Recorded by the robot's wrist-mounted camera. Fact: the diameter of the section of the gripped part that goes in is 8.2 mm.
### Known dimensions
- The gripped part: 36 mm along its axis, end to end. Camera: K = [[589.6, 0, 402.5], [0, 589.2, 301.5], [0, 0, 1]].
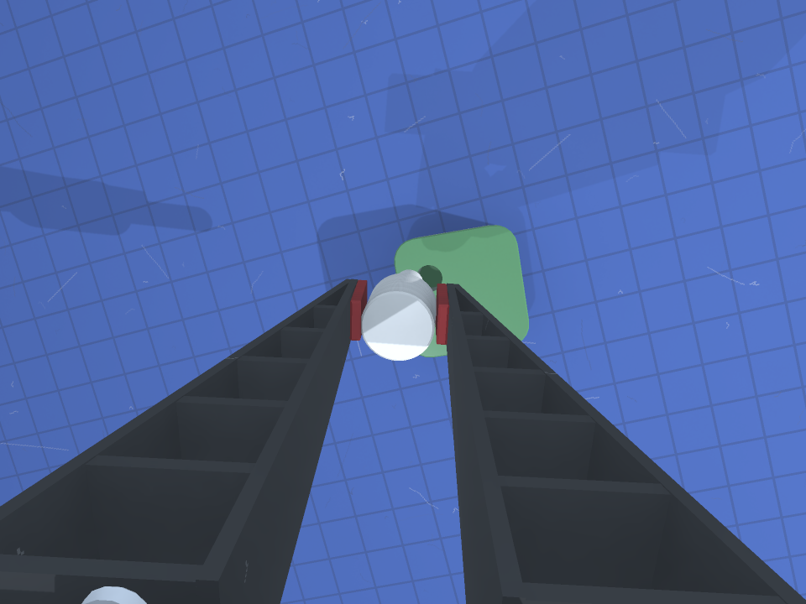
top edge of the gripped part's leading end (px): [408, 269]
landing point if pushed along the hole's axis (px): [419, 274]
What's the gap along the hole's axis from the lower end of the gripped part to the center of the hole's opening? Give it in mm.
Unclear from nearly end-on: probably 25 to 46 mm. A side view would settle it.
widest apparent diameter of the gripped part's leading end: 28 px
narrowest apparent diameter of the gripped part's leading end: 27 px
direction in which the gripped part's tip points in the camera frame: [0.09, -0.32, 0.94]
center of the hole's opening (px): [428, 278]
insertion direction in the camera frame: [0.12, -0.13, 0.98]
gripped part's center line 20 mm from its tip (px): [403, 305]
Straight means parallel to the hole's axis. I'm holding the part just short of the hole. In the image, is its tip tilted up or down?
Up
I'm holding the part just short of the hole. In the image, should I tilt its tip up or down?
Down
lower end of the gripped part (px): [409, 283]
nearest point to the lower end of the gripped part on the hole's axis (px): [420, 287]
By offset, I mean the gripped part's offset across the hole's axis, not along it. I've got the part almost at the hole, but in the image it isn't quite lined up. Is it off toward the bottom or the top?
top
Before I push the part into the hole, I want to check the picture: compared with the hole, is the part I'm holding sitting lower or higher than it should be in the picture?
higher
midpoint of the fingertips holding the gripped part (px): [401, 299]
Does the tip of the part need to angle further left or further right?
Further right
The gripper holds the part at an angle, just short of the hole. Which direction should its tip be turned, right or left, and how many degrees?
Right, 2 degrees
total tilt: 11 deg
